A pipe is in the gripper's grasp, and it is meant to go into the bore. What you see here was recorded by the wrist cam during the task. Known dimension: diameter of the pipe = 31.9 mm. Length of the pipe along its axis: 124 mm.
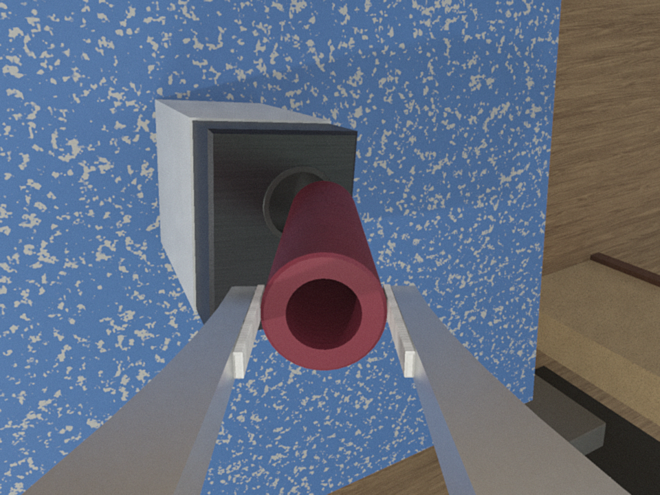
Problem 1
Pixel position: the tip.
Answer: (323, 213)

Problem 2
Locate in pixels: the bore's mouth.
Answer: (301, 205)

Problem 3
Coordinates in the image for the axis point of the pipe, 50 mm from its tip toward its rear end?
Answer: (323, 240)

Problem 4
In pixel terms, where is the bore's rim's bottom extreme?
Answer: (301, 237)

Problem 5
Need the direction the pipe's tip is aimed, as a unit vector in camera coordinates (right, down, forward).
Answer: [-0.01, -0.27, 0.96]

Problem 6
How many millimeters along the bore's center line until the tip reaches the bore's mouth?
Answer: 12 mm

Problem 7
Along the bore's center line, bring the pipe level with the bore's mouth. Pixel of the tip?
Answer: (313, 207)

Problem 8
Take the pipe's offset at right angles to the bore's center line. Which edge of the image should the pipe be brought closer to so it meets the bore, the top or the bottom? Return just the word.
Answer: top

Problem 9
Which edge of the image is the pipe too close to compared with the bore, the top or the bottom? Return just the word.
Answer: bottom

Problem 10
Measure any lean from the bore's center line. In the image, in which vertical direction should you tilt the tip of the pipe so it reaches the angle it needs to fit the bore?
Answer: Up

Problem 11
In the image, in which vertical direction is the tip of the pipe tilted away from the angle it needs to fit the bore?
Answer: Down

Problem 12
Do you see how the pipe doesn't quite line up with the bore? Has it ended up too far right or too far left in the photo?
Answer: It's ended up too far right.

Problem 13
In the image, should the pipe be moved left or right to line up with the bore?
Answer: Left
